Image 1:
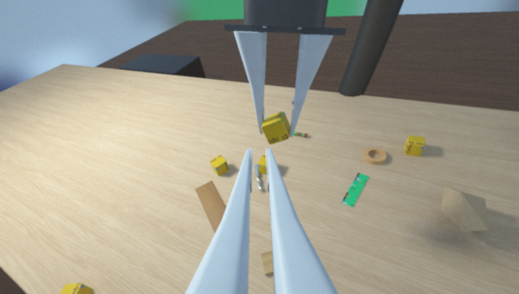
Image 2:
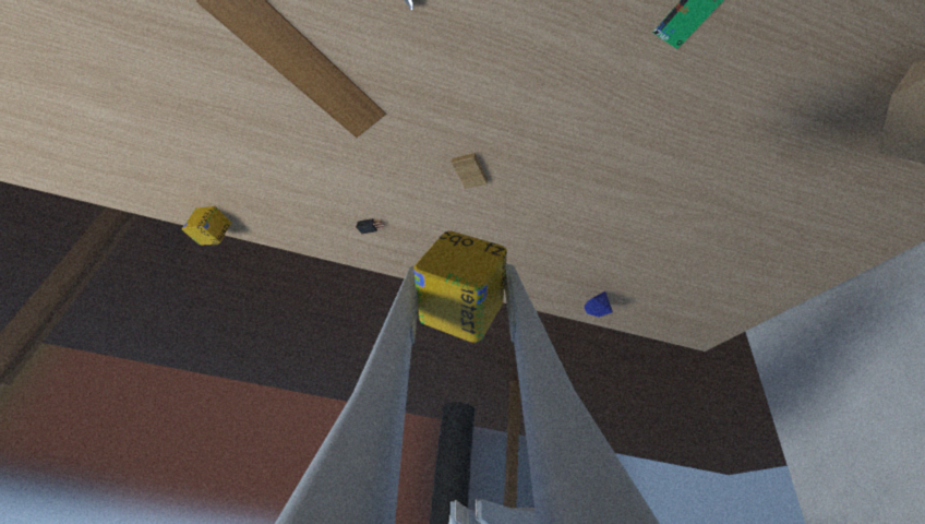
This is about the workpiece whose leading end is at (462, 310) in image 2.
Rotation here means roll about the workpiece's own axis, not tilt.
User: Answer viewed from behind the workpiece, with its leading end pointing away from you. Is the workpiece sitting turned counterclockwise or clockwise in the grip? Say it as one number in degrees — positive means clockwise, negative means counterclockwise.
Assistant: 27

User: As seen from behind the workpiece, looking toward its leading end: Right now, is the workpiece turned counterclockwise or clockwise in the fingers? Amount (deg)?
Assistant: Clockwise, 27°

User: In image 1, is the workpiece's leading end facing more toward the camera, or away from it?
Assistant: Toward

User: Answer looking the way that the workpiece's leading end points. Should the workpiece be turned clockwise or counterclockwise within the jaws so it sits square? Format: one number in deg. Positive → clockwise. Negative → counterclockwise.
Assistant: -27

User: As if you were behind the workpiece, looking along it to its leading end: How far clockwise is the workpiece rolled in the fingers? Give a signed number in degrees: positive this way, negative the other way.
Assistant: 27
